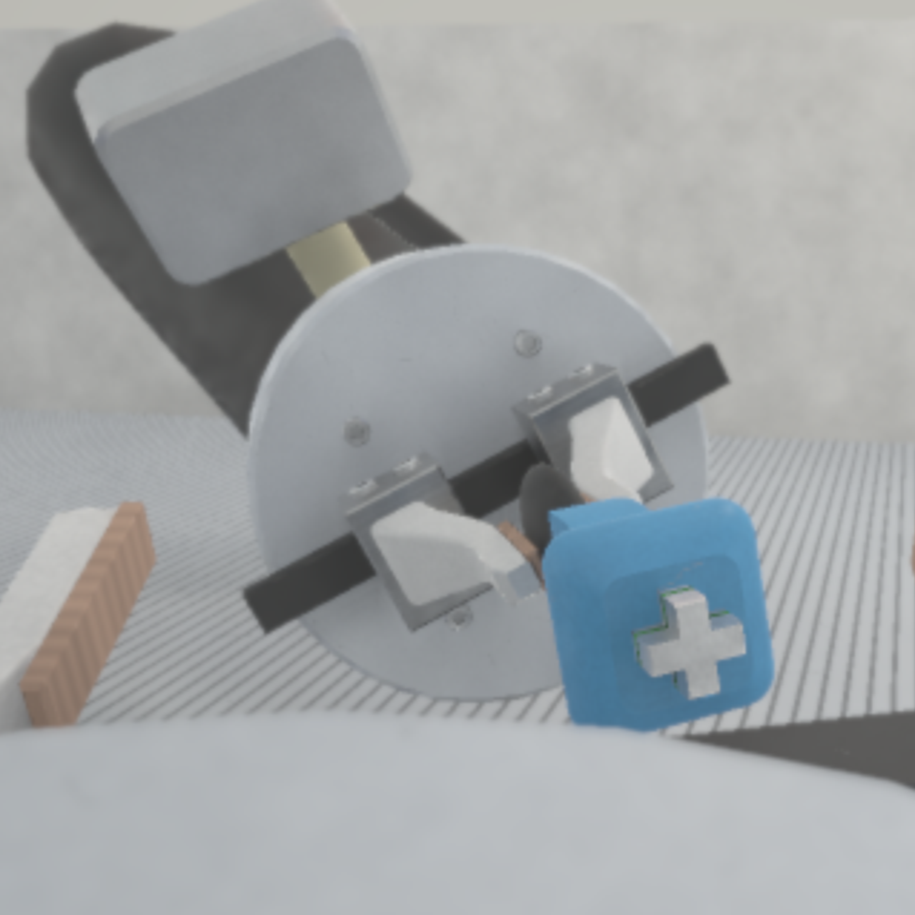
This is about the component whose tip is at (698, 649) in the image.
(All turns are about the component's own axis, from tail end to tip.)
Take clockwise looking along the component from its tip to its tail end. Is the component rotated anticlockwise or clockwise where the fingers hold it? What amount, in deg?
clockwise, 17°
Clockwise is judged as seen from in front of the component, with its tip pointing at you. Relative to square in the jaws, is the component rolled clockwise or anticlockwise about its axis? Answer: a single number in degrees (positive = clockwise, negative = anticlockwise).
17
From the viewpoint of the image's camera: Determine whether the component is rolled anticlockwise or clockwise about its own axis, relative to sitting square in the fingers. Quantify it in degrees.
clockwise, 17°
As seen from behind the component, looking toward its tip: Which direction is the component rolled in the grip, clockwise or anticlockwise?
anticlockwise
